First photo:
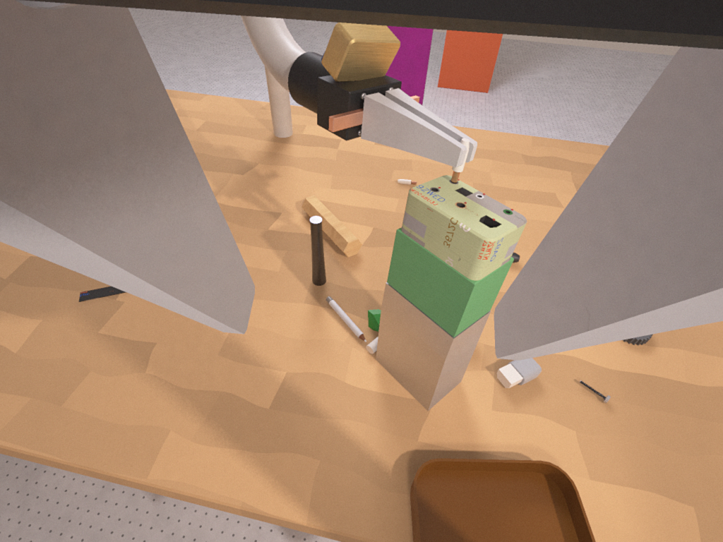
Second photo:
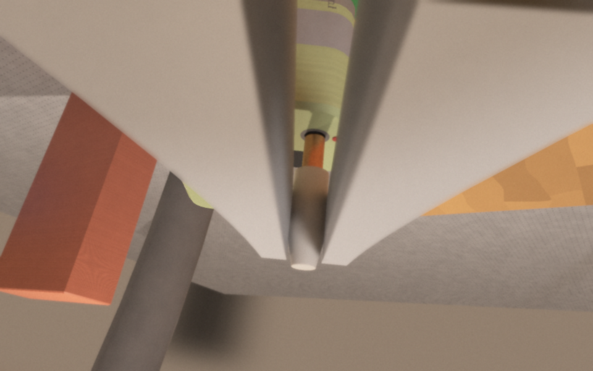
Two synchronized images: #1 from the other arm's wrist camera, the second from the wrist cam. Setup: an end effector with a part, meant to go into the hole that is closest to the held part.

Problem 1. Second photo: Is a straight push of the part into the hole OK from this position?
Yes. It's lined up and straight, so guide it straight in.
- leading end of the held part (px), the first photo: (453, 181)
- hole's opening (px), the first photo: (453, 181)
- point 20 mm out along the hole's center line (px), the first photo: (460, 159)
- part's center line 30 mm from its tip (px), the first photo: (463, 147)
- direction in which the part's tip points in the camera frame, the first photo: [-0.09, 0.73, 0.68]
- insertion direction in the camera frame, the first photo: [-0.09, 0.73, 0.68]
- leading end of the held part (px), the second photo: (315, 136)
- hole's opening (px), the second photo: (314, 136)
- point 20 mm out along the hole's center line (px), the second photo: (308, 205)
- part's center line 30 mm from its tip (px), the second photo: (305, 244)
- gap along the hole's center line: 0.2 mm
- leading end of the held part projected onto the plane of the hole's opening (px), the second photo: (315, 136)
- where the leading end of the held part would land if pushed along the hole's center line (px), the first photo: (453, 181)
